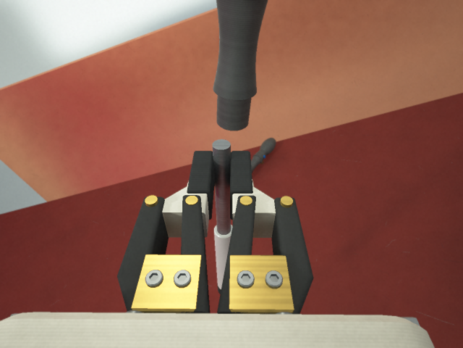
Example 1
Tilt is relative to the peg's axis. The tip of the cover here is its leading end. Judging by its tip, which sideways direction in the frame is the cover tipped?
Left
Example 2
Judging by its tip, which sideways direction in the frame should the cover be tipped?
Right
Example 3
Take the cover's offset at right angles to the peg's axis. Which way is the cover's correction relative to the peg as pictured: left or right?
Left
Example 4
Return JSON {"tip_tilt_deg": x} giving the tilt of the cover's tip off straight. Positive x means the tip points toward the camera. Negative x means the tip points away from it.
{"tip_tilt_deg": -2}
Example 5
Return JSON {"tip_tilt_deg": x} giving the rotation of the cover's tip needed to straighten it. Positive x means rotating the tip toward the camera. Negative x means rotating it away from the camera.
{"tip_tilt_deg": 2}
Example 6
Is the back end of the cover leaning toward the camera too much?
Yes
